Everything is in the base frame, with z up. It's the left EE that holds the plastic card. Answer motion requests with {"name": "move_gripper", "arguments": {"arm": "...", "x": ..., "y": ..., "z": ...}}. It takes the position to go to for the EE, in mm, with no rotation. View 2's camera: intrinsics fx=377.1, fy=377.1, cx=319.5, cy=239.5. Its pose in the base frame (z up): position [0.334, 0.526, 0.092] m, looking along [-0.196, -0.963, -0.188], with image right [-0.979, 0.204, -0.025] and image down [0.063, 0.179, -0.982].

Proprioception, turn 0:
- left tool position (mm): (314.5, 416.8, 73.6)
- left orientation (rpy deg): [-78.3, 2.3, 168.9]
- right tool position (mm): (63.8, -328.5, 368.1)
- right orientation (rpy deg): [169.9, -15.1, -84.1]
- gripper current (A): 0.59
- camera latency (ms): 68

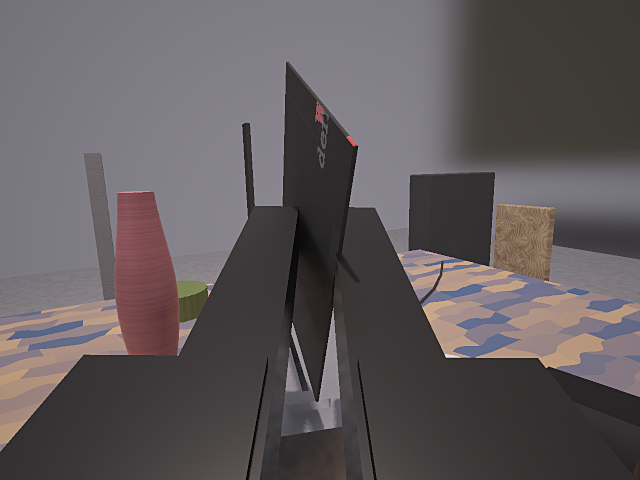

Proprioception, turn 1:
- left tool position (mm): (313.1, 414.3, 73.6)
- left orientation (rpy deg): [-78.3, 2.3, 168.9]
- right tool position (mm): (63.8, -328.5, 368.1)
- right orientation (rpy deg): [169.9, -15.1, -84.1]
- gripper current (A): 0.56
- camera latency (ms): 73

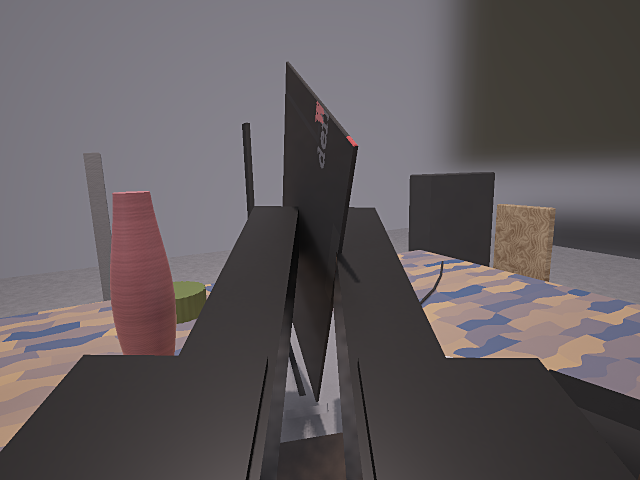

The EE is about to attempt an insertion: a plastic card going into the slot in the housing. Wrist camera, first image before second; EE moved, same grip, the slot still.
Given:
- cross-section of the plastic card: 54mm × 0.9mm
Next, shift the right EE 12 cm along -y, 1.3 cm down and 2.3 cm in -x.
{"name": "move_gripper", "arguments": {"arm": "right", "x": 40.8, "y": -448.5, "z": 355.1}}
